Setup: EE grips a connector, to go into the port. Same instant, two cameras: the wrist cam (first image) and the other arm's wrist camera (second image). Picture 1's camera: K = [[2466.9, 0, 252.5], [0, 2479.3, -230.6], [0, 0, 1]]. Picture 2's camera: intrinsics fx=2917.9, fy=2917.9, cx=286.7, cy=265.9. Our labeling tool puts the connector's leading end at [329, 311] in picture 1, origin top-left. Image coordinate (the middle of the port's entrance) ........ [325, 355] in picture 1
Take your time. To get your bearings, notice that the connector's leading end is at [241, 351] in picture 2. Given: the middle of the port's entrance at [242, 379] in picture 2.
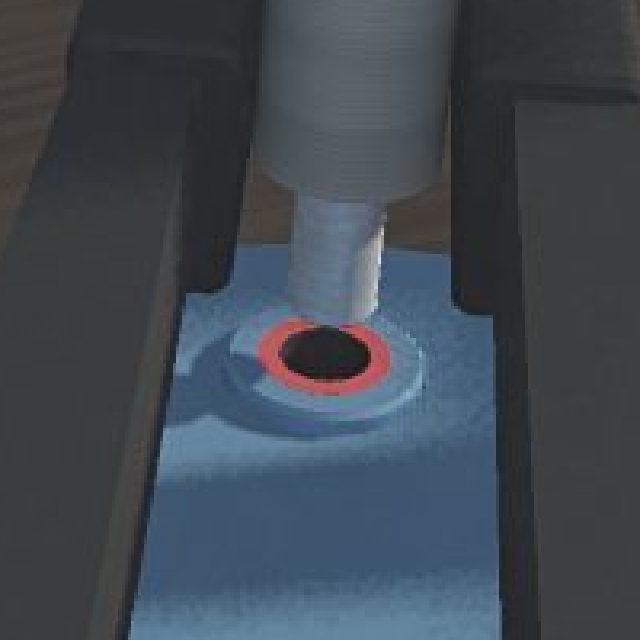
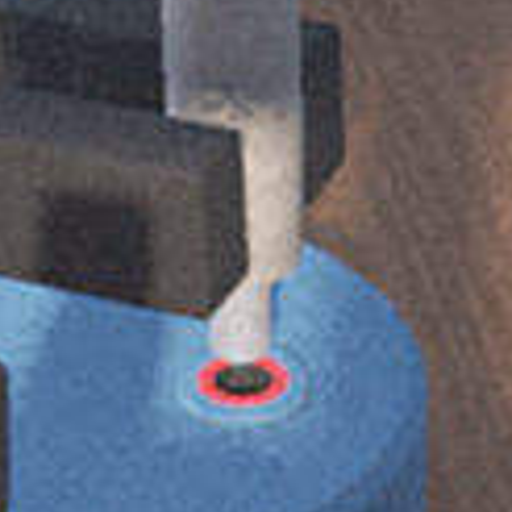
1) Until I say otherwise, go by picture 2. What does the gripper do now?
It's lined up and straight, so push it straight in.
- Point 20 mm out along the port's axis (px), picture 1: [345, 65]
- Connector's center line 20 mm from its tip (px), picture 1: [359, 18]
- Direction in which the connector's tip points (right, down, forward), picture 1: [-0.08, 0.93, 0.35]
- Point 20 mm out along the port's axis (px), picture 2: [239, 192]
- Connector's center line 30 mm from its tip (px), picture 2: [232, 65]
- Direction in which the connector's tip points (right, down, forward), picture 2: [0.02, 0.83, 0.56]
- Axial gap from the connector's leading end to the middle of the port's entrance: 3.2 mm
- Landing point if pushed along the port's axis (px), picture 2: [241, 379]
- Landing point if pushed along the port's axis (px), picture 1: [326, 356]
